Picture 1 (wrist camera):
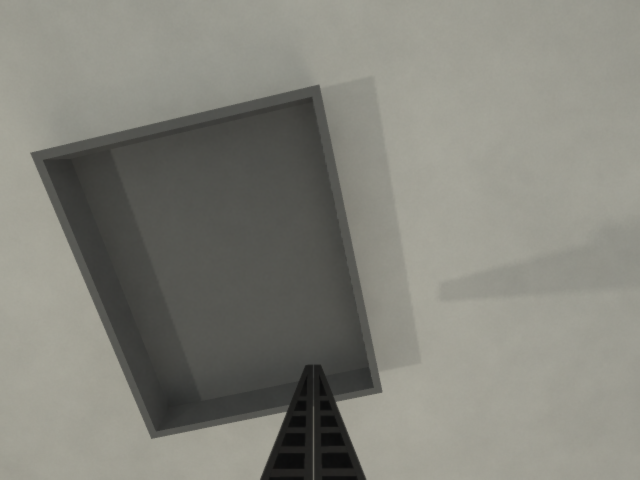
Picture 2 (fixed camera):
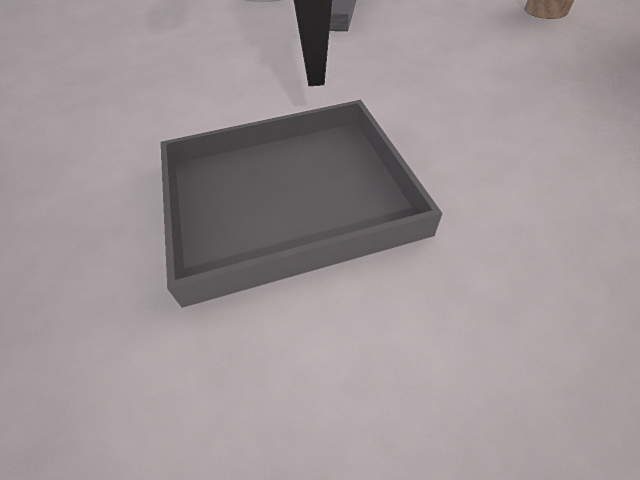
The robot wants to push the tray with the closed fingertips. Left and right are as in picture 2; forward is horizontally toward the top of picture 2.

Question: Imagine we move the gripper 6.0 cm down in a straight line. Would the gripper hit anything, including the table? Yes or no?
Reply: Yes
